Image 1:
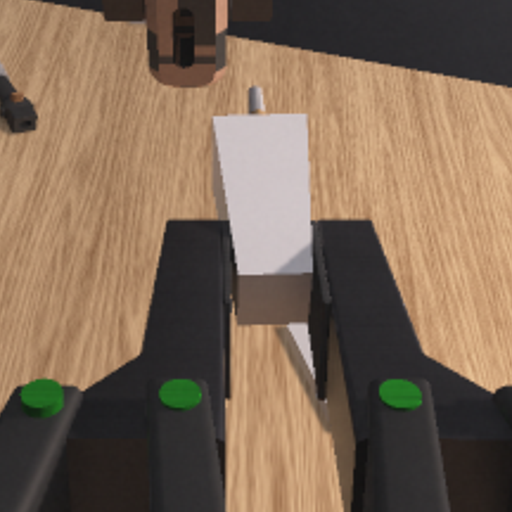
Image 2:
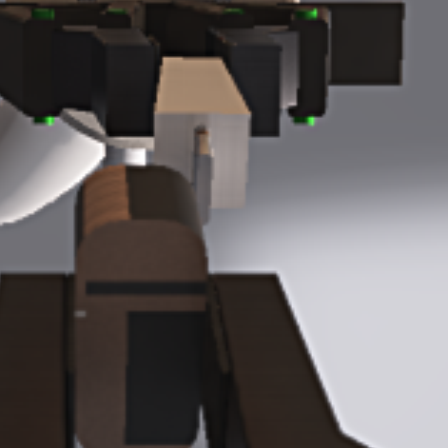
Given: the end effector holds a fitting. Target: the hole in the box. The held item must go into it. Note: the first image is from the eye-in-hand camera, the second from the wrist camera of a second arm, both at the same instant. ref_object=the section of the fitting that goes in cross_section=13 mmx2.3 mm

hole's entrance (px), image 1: [183, 38]
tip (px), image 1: [254, 113]
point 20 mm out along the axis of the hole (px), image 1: [181, 109]
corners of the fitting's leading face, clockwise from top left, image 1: [248, 86], [261, 86], [259, 138], [246, 138]
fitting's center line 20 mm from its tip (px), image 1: [263, 201]
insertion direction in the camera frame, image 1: [0.01, -0.64, 0.77]
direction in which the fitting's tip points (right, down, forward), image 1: [-0.03, -0.64, 0.77]
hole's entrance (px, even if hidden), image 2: [128, 254]
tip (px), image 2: [203, 189]
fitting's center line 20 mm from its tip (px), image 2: [196, 132]
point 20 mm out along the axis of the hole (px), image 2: [122, 182]
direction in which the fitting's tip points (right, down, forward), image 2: [-0.04, 0.41, -0.91]
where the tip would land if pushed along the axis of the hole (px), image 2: [222, 279]
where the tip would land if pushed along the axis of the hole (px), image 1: [249, 22]
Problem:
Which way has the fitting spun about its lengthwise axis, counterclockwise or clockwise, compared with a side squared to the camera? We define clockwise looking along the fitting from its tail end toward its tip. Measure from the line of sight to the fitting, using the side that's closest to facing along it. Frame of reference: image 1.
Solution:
clockwise
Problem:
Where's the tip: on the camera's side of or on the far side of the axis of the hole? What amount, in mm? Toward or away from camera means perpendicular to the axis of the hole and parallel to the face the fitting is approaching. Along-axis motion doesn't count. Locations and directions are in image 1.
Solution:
3.7 mm to the camera's side
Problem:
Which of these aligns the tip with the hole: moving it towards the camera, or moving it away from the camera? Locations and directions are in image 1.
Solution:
away
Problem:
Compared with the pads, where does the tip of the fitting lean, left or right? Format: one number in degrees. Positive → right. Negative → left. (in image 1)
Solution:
-2
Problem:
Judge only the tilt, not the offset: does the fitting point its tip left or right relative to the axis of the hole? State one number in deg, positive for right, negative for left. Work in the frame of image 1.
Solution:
-2
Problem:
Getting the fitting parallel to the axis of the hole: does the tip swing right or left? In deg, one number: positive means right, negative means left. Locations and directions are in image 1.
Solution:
2
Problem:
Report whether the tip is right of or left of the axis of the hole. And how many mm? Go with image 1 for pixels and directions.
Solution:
12.6 mm right
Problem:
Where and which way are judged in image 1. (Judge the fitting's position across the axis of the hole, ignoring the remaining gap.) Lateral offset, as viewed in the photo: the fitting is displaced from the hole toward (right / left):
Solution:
Right
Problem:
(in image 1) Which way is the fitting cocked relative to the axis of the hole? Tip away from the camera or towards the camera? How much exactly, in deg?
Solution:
0°
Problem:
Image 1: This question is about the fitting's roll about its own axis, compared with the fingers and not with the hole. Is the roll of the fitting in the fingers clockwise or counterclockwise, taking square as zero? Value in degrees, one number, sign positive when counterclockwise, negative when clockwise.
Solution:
0
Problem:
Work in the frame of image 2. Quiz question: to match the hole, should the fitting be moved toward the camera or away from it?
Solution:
Toward it
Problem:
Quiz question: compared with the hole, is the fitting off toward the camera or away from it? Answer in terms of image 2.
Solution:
Away from it
